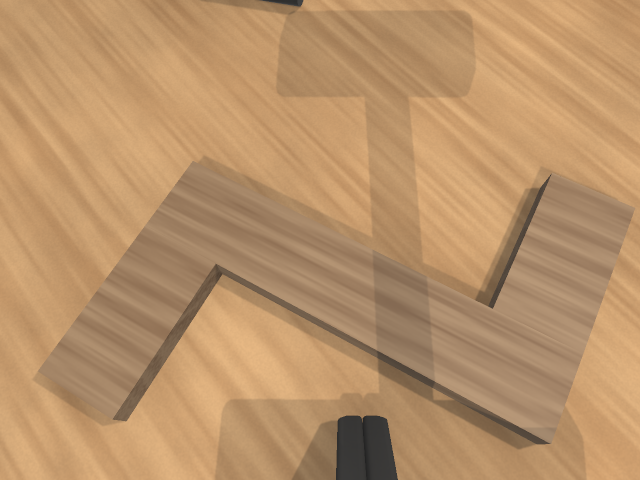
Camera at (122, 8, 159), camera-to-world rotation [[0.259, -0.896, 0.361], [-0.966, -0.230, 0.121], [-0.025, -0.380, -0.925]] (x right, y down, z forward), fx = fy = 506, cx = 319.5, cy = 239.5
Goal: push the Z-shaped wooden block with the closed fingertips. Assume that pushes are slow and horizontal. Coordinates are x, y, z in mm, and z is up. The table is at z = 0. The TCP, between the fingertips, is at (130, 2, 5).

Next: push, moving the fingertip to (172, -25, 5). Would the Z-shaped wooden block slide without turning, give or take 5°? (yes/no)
no

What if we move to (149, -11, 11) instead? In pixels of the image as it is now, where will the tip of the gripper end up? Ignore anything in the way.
(422, 367)
